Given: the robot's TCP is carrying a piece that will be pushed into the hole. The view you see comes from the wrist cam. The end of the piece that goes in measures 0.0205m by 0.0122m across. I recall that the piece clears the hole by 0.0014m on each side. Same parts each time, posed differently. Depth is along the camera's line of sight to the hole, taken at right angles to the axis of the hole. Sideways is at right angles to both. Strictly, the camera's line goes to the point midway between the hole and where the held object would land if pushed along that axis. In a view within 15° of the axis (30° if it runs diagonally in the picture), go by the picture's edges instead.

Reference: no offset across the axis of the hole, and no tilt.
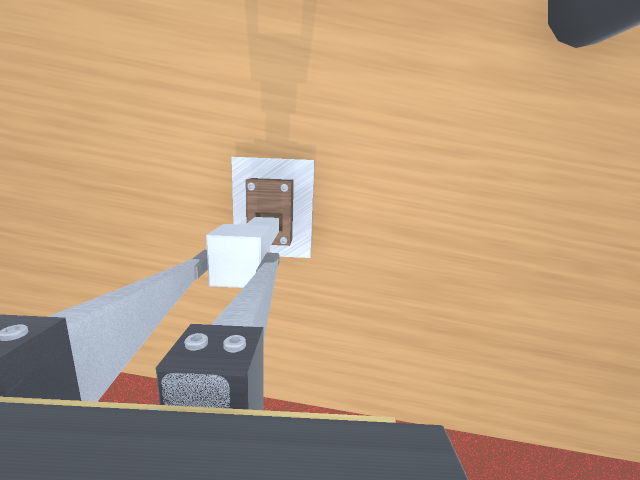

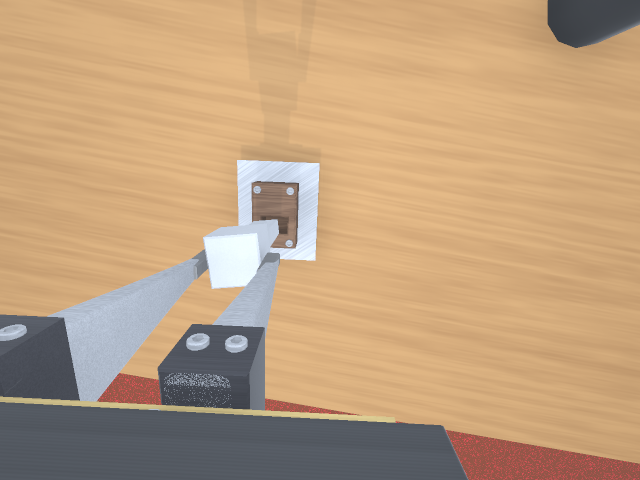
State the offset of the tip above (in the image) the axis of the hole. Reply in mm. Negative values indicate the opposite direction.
0.4
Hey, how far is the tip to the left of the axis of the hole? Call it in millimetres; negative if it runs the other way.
5.3
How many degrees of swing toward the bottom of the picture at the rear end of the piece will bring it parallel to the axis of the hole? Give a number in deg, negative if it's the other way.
1.6
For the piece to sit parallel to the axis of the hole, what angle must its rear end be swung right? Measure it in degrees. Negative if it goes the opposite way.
-0.1
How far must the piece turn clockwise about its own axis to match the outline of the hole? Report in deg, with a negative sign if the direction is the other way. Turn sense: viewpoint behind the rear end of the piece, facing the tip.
7.2
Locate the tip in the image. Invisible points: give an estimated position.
(266, 227)
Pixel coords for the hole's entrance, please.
(274, 225)
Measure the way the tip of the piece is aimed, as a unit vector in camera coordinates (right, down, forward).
[0.02, -0.24, 0.97]
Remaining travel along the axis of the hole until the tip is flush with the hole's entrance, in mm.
Hard to tell from nearly end-on: probably 5 to 34 mm. A side view would help.

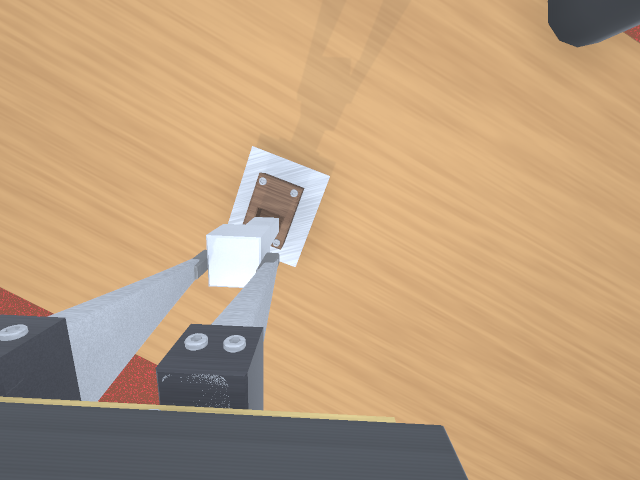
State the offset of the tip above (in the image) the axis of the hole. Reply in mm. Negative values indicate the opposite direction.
-1.9
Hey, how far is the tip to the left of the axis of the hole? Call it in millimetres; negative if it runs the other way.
-0.5
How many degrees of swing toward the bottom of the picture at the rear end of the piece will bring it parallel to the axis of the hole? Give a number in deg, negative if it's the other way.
-2.0
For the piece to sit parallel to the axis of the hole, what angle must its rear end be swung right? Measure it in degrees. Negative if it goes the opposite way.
-1.0
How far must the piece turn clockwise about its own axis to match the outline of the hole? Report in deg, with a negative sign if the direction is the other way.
18.3
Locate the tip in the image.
(267, 224)
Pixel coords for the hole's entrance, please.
(267, 220)
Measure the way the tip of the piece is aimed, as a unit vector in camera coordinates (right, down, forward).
[0.02, -0.27, 0.96]
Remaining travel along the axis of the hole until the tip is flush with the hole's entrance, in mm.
Hard to tell from nearly end-on: probably 3 to 31 mm. A side view would help.

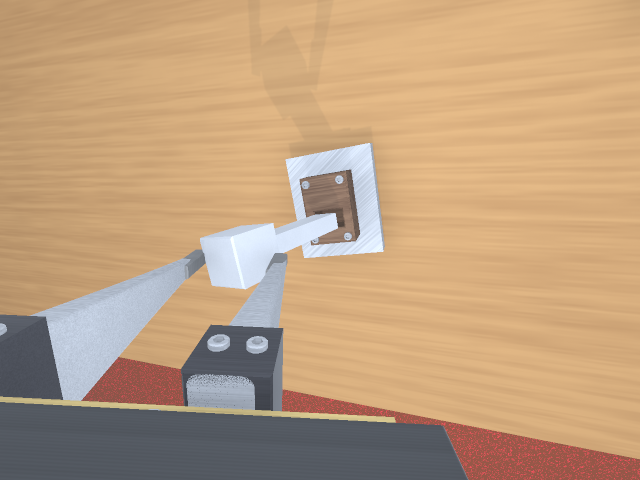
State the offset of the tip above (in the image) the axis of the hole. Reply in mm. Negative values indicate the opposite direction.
0.6
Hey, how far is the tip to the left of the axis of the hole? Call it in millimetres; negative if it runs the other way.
0.1
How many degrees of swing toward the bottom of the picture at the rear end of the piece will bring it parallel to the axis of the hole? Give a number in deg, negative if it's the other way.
-2.3
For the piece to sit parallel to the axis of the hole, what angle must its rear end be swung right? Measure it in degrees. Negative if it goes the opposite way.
18.6
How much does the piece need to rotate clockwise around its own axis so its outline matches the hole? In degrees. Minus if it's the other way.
1.2
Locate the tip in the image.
(326, 221)
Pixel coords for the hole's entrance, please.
(329, 219)
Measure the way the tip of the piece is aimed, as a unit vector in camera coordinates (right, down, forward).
[0.58, -0.28, 0.77]
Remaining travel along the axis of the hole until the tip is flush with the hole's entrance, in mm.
Hard to tell at this size: probably 5 to 32 mm. A closer look would help.

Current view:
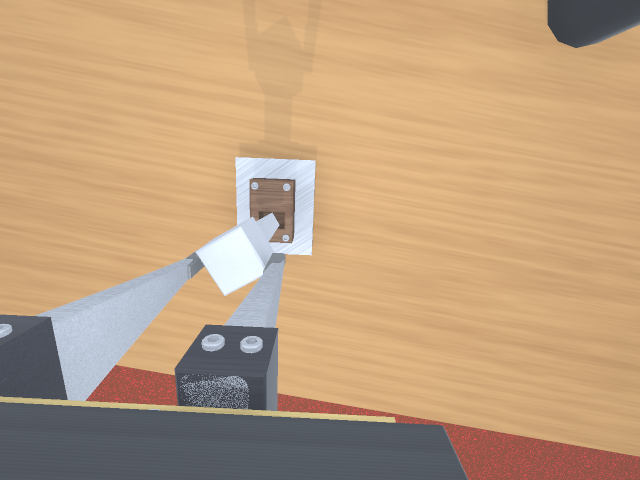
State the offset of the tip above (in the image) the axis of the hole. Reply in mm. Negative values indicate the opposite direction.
0.3
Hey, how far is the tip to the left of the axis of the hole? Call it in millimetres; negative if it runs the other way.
2.0
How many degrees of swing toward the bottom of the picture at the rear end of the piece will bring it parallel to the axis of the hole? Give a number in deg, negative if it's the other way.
0.0
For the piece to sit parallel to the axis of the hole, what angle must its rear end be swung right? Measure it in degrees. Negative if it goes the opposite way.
0.0
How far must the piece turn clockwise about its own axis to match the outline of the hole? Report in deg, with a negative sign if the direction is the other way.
31.3
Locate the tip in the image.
(265, 224)
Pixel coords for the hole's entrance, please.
(271, 220)
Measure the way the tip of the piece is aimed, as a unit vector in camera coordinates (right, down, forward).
[0.02, -0.27, 0.96]
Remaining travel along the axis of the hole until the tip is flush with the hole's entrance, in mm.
Hard to tell from nearly end-on: probably 15 to 45 mm. A side view would help.

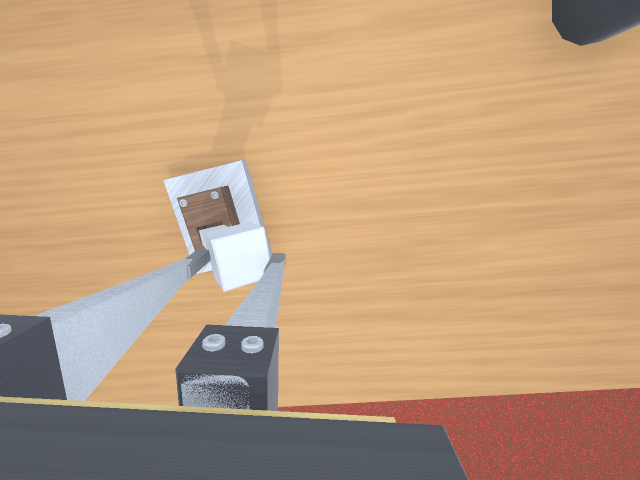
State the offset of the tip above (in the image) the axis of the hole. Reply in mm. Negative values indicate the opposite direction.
1.8
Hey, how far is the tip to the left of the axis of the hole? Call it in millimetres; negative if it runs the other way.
-6.4
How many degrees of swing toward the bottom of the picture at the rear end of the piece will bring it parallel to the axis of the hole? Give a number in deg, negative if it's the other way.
3.8
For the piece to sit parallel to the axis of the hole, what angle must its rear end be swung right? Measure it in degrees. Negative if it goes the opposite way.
-27.9
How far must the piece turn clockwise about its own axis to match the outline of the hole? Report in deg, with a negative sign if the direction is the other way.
-4.0
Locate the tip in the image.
(213, 234)
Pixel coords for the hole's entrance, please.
(211, 233)
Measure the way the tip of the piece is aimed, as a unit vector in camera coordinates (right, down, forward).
[-0.44, -0.16, 0.88]
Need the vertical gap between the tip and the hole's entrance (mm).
13.3 mm

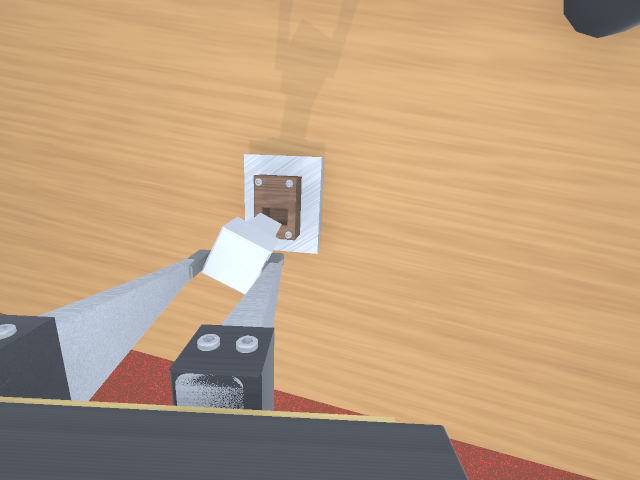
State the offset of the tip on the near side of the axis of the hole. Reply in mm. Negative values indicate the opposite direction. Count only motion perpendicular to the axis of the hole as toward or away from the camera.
-1.7
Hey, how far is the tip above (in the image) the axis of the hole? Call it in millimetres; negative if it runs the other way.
-2.8
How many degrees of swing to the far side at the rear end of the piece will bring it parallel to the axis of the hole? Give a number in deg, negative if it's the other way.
6.3
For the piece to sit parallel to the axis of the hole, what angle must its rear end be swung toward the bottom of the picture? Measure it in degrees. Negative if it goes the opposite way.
-4.5
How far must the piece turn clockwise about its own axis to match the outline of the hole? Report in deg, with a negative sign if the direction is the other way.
-26.7
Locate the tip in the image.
(267, 224)
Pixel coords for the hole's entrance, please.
(274, 216)
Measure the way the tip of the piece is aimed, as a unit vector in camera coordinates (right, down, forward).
[0.02, -0.27, 0.96]
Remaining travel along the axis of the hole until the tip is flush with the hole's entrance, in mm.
Hard to tell at this size: probably 16 to 46 mm. A closer look would help.

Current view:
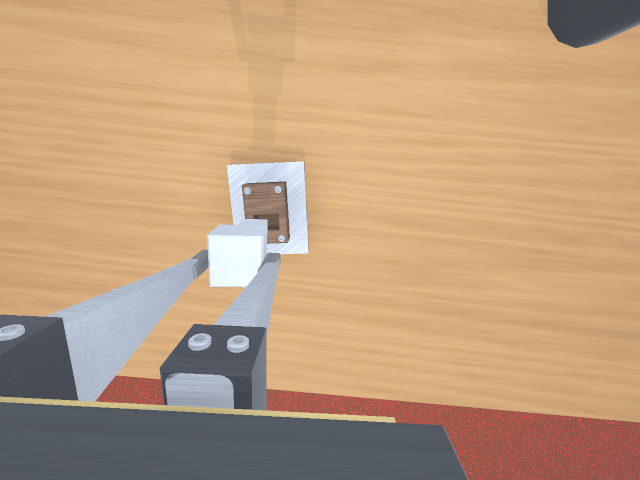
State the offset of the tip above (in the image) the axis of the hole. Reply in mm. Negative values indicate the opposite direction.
2.6
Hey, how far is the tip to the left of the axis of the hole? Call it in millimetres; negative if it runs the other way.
4.8
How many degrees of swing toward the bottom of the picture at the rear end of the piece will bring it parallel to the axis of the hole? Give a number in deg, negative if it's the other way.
0.8
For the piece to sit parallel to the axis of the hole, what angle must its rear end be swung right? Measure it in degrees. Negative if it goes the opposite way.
-5.0
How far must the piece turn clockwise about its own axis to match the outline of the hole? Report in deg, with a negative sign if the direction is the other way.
-4.9
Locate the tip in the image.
(255, 226)
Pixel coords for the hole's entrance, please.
(266, 222)
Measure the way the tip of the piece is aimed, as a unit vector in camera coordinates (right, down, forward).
[-0.08, -0.25, 0.97]
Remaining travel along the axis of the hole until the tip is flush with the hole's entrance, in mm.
Hard to tell from nearly end-on: probably 25 to 56 mm. A side view would help.
